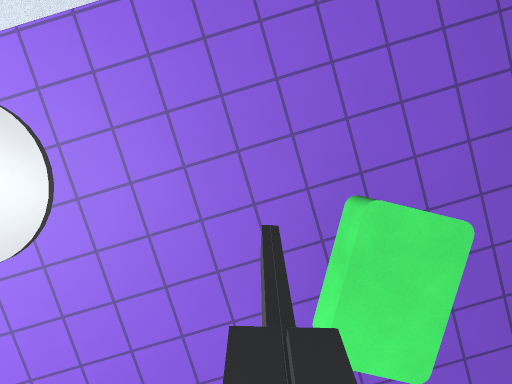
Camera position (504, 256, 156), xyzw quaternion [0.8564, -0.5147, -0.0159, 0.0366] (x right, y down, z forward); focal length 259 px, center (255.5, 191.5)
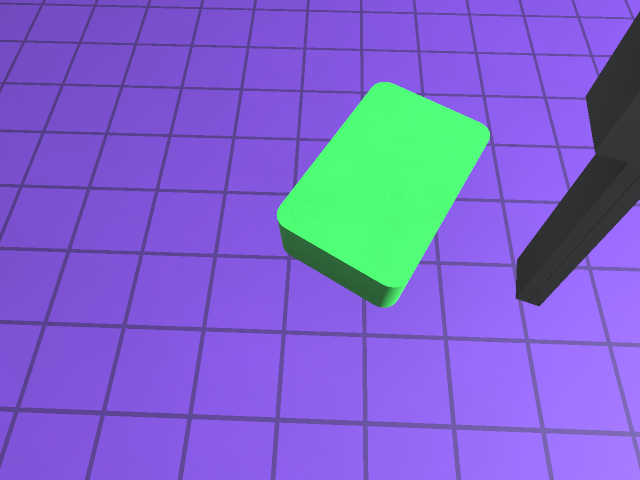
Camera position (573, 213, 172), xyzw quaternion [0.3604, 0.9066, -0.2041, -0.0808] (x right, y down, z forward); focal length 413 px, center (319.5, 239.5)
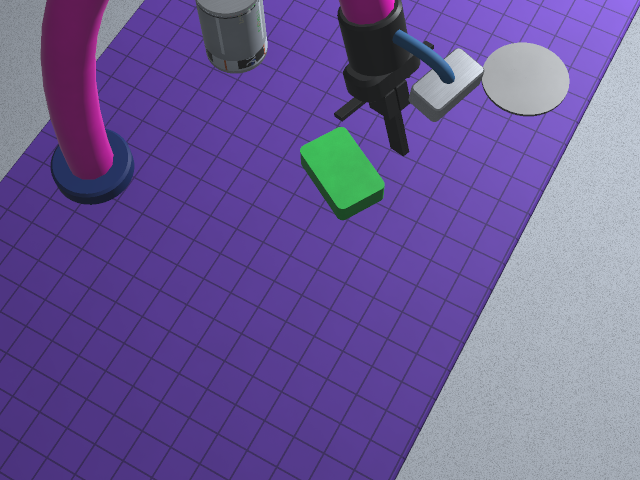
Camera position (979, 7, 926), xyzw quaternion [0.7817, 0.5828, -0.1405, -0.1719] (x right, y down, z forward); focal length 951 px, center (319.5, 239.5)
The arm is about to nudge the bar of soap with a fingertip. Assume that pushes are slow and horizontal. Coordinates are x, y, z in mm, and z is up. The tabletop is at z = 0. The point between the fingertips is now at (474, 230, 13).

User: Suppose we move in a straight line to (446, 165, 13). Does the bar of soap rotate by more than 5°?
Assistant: Yes.

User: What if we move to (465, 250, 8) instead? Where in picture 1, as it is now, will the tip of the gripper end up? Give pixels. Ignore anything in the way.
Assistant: (230, 235)
